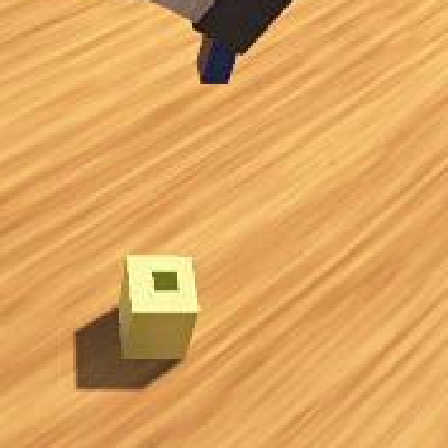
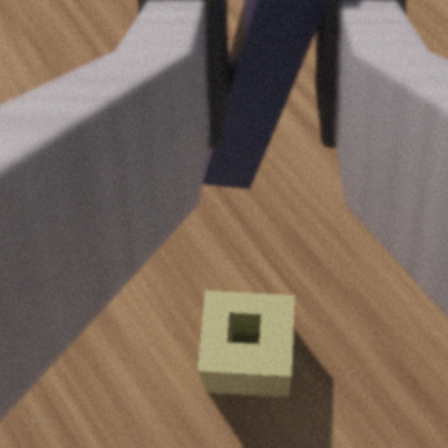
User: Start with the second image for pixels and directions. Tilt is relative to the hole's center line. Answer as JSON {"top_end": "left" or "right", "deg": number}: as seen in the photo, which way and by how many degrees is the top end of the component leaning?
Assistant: {"top_end": "right", "deg": 11.8}
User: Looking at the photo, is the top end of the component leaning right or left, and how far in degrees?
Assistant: Right, 11.8°
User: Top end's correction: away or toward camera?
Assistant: away
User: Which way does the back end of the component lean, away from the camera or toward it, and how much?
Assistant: Toward the camera, 2.4 degrees.
